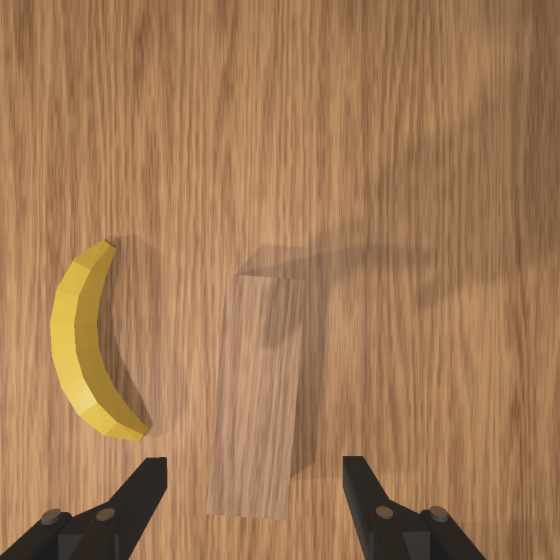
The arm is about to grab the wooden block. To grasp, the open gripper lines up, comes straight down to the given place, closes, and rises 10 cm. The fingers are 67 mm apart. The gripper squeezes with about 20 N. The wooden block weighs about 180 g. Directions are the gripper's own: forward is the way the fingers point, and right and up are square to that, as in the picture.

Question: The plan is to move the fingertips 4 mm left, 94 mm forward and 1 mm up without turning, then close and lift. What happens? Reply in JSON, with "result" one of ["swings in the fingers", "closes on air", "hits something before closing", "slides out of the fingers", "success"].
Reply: {"result": "success"}

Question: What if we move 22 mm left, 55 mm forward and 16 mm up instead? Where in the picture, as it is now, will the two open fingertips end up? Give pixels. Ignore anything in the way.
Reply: [159, 386] and [283, 385]

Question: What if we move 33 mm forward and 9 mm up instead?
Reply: [189, 415] and [329, 413]

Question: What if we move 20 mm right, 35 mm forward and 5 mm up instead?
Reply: [231, 422] and [370, 421]
